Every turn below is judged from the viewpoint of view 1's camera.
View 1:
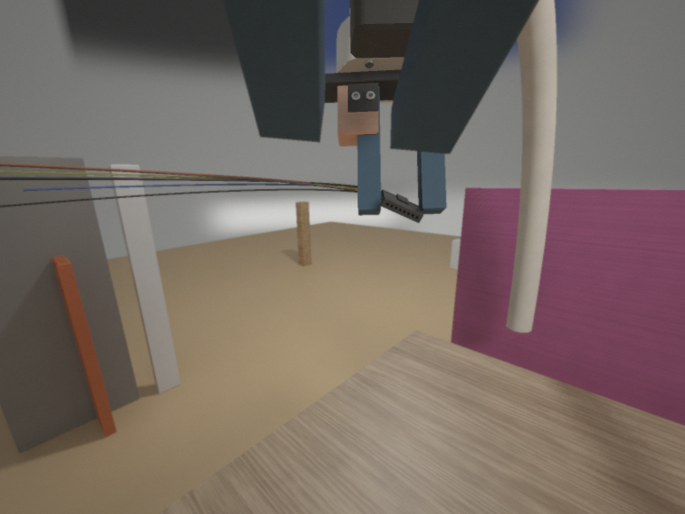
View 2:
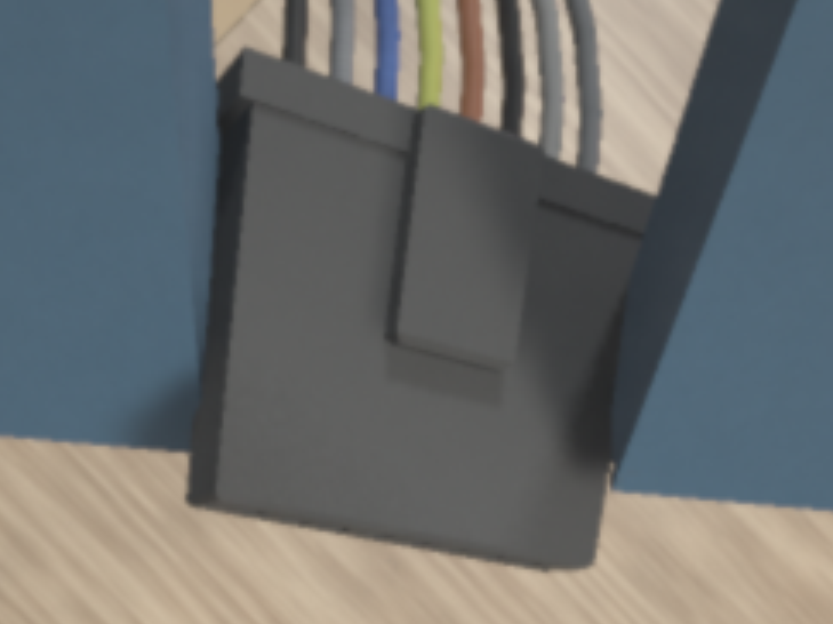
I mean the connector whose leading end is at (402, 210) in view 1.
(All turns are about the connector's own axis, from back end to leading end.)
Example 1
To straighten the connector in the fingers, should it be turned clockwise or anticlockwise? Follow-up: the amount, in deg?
25 deg anticlockwise
